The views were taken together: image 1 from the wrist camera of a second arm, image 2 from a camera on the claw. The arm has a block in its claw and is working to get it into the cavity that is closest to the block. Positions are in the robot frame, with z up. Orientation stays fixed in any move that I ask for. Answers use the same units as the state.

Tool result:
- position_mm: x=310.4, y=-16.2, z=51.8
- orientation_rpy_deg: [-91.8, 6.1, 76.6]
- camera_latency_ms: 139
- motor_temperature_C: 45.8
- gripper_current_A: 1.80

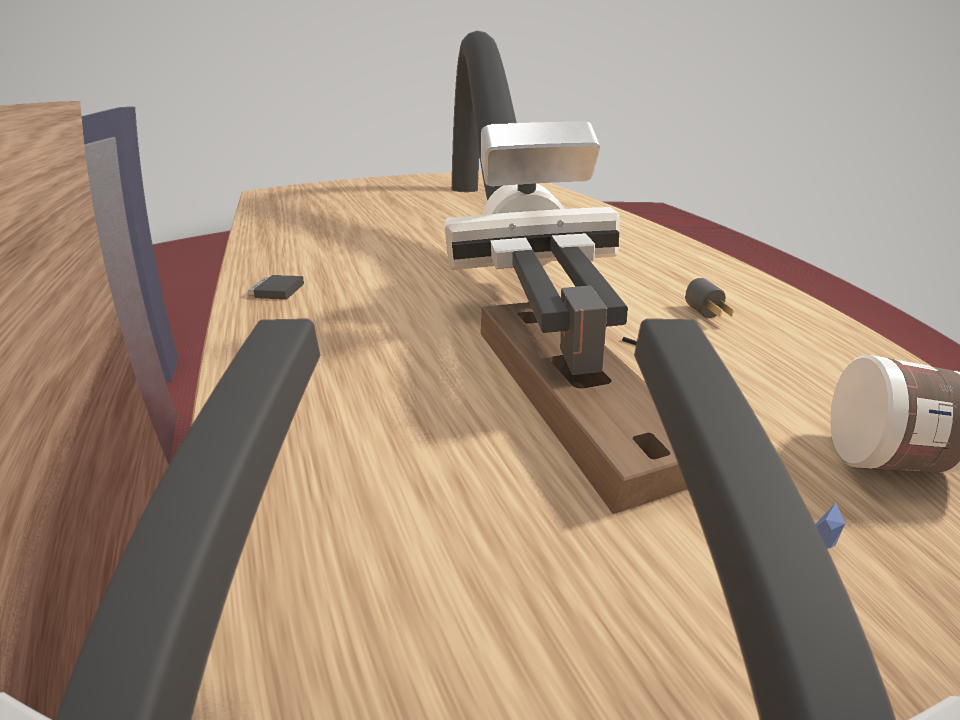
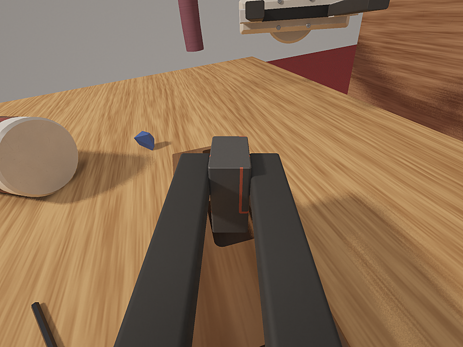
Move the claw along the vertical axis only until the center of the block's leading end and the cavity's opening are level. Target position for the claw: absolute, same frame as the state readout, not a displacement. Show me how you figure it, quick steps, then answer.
Now at x=310.4, y=-16.2, z=51.8
Move by x=0.0, y=0.0, z=-5.1
x: 310.4 + 0.0 = 310.4
y: -16.2 + 0.0 = -16.2
z: 51.8 - 5.1 = 46.7
Answer: x=310.4, y=-16.2, z=46.7

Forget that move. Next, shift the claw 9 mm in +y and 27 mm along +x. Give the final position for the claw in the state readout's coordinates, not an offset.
x=337.4, y=-7.2, z=51.8
